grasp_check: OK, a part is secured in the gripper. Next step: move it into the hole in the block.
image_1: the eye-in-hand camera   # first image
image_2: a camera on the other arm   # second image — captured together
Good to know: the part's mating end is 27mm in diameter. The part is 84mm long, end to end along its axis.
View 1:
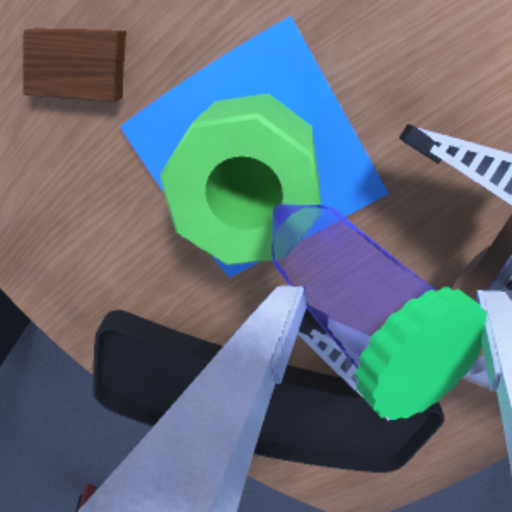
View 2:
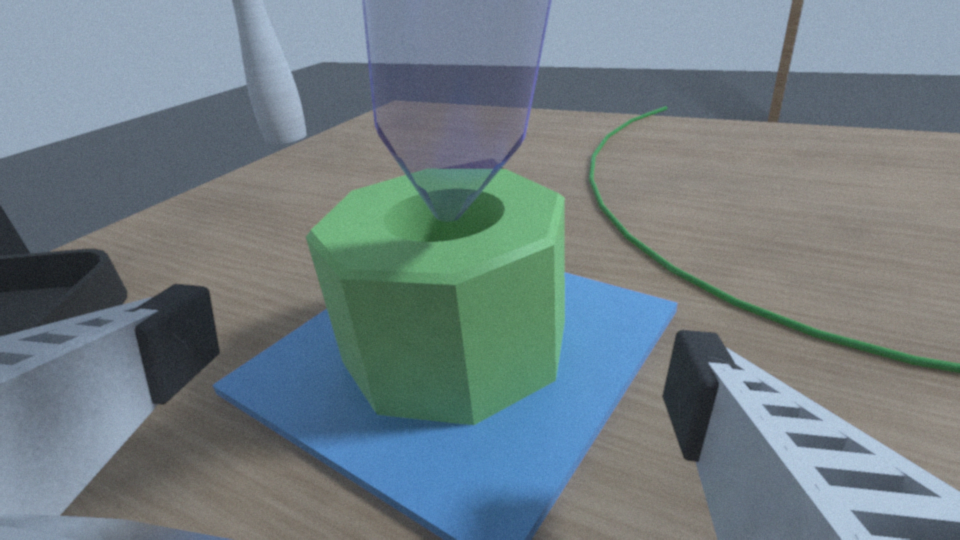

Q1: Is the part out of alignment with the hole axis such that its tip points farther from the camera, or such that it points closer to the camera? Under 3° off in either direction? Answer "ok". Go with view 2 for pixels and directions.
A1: Farther
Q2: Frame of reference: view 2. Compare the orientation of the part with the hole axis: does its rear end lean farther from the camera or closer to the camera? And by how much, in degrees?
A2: Closer, 25°
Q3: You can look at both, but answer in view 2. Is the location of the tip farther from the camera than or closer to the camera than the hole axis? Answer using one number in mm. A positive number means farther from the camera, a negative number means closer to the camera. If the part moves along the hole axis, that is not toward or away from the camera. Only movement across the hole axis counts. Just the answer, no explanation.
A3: -15
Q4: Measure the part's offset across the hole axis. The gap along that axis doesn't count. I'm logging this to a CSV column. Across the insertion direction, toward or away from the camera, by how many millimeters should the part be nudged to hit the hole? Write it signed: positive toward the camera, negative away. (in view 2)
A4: -15
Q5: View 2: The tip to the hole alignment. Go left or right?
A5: Left
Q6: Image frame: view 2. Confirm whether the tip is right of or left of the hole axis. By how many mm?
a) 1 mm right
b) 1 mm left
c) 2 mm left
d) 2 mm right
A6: a
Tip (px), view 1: [281, 212]
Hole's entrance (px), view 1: [243, 194]
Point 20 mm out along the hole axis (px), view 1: [235, 218]
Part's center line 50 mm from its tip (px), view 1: [353, 287]
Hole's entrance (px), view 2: [444, 212]
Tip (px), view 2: [447, 209]
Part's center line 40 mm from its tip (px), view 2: [455, 35]
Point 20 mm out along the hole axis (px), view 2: [433, 132]
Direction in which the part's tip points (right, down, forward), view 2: [-0.09, 0.55, 0.83]
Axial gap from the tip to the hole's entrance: 8 mm
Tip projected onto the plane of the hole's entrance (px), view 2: [451, 240]
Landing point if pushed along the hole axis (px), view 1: [282, 203]
